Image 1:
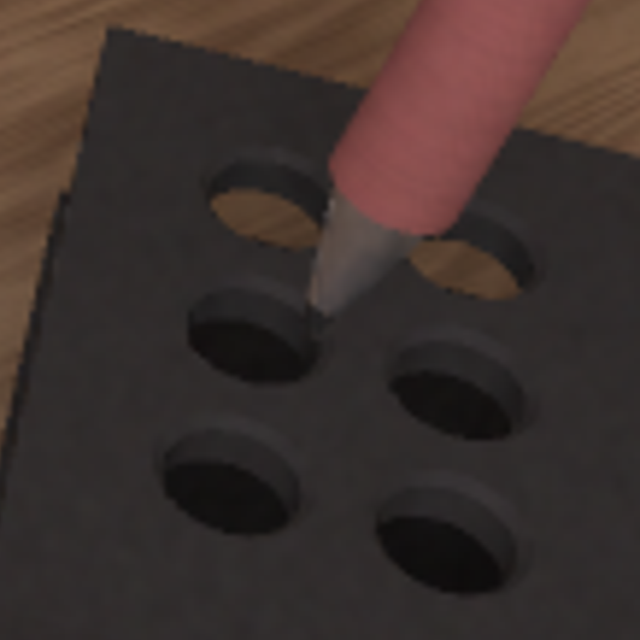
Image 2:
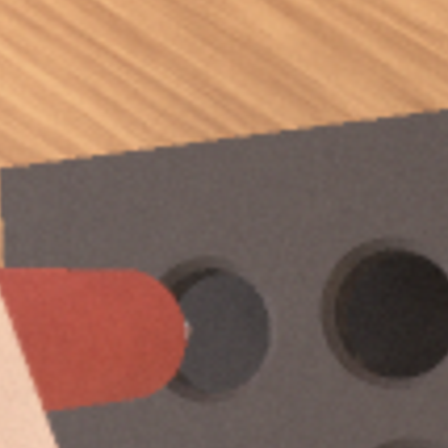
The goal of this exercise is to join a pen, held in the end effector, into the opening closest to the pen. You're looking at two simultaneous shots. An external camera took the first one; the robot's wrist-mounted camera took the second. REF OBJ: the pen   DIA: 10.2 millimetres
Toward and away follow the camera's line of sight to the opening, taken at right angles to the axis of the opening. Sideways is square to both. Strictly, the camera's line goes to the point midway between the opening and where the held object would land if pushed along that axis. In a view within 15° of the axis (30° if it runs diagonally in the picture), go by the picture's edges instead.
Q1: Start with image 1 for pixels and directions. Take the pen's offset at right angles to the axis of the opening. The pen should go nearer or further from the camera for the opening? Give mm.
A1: Nearer, 3.4 mm.
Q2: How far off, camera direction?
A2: 3.4 mm too far from the camera.
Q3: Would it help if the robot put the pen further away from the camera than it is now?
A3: No
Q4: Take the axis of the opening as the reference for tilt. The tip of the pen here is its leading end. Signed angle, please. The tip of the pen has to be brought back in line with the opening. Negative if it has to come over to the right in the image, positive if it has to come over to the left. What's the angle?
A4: -8°
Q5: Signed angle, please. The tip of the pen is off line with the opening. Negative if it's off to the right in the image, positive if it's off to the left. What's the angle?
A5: 8°
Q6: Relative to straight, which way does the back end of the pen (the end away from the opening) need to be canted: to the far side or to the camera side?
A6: Camera side
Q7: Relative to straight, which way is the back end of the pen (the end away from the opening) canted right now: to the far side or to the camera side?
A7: Far side
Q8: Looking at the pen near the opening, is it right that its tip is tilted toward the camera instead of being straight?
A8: Yes
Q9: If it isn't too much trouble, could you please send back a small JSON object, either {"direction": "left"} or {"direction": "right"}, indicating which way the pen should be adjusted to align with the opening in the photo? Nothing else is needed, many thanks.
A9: {"direction": "left"}
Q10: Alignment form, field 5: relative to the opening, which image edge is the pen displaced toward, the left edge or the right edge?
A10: Right edge
